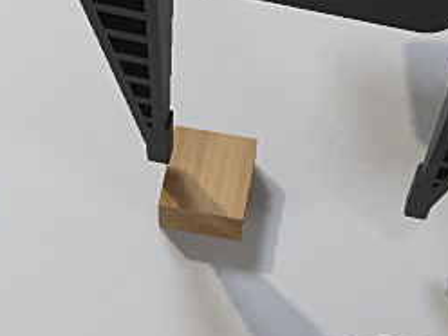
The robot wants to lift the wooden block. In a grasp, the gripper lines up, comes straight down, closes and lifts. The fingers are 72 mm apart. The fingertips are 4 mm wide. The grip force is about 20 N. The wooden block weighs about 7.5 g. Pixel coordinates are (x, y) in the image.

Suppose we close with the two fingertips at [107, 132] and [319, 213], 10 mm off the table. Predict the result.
It's held firmly, and lifts cleanly.
